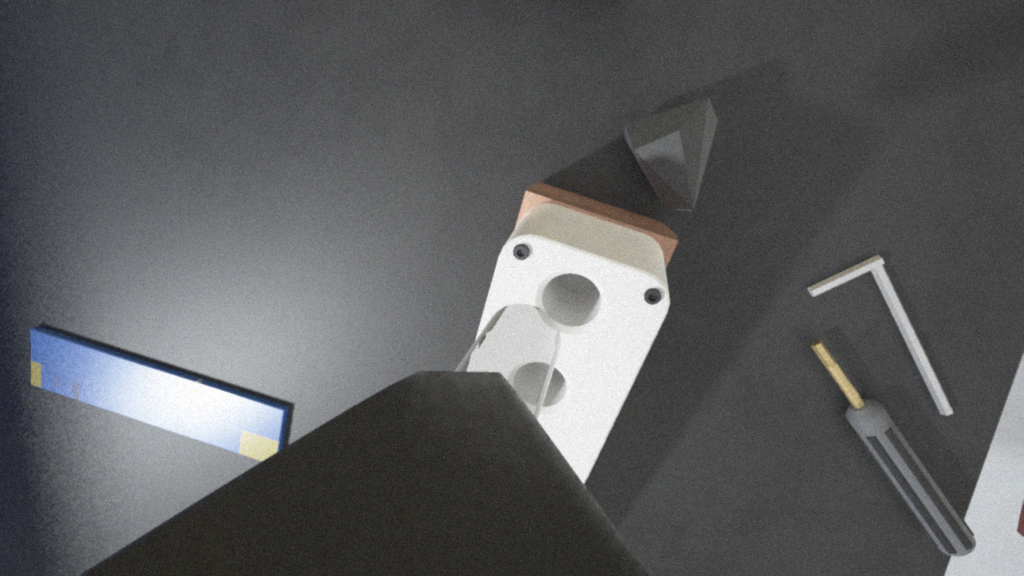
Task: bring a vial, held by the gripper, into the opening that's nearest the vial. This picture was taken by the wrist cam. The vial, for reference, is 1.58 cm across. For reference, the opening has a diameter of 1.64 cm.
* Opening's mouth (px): (570, 303)
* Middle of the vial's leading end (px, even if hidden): (523, 337)
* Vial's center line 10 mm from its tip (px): (513, 358)
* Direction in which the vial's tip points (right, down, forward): [0.22, -0.33, 0.92]
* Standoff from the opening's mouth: 33.9 mm
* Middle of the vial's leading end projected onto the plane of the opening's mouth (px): (547, 272)
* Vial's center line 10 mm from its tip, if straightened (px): (514, 363)
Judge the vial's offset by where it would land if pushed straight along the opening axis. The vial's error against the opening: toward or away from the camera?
Toward
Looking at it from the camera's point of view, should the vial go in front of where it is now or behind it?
behind
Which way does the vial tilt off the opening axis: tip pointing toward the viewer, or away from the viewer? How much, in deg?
5 deg away
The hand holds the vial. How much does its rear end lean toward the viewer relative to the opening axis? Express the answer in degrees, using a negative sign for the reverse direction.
5
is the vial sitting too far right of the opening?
no
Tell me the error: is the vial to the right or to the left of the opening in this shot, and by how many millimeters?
To the left, 8.3 millimeters
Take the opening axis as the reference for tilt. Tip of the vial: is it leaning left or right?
Right.
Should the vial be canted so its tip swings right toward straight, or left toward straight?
Left
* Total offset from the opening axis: 10.7 mm
